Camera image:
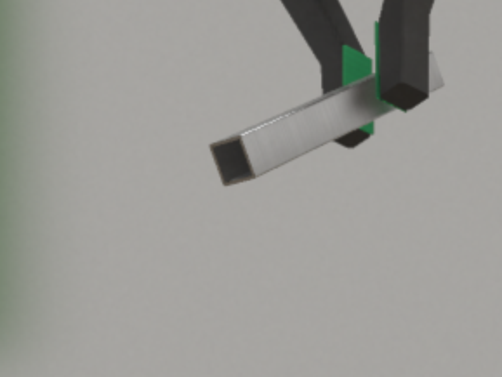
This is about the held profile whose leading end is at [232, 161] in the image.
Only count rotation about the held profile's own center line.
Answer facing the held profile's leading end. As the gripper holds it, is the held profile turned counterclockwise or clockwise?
Clockwise
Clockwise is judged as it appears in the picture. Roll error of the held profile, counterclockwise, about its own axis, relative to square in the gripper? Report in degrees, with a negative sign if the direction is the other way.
-15
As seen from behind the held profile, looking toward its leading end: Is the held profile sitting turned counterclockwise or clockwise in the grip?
Counterclockwise
